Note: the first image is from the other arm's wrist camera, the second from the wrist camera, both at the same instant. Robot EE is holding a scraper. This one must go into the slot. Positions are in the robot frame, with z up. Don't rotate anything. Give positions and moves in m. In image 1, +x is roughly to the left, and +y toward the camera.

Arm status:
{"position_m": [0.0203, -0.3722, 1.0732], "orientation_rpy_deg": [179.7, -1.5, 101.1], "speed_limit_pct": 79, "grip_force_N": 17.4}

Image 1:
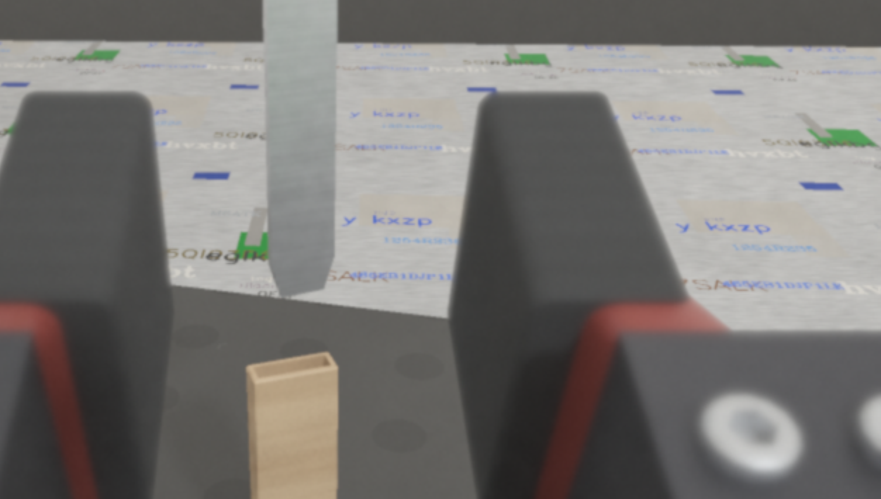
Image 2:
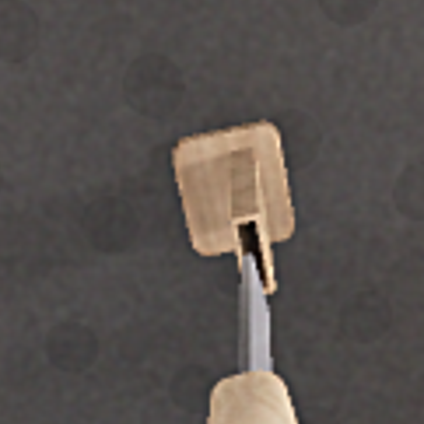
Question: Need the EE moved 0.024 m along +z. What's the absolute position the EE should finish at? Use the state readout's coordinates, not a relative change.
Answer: [0.0203, -0.3722, 1.0972]
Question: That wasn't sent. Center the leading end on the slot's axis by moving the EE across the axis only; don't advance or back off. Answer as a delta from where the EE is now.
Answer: [0.0024, 0.0003, 0.0000]
